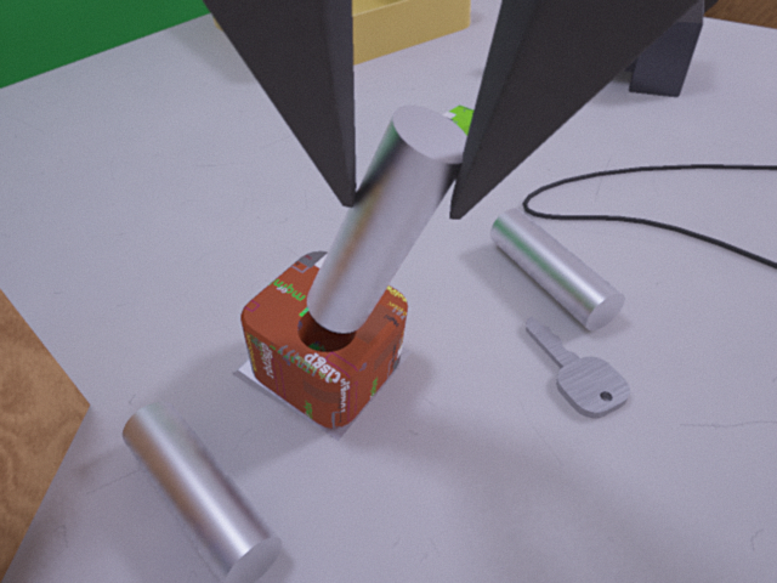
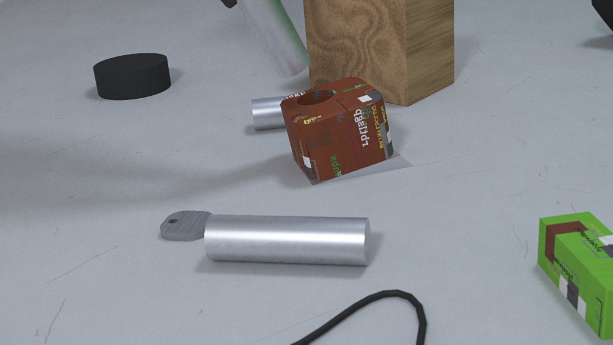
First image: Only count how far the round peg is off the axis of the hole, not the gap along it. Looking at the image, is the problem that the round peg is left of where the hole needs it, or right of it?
It's right of it.
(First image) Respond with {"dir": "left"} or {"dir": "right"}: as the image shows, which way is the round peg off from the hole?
{"dir": "right"}
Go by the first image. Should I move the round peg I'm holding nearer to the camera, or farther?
I should move it farther.
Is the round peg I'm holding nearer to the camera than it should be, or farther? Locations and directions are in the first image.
It's nearer than it should be.
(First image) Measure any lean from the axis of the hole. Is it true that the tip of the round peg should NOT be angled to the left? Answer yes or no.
yes
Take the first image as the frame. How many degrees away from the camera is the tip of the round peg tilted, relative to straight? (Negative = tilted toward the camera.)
2°
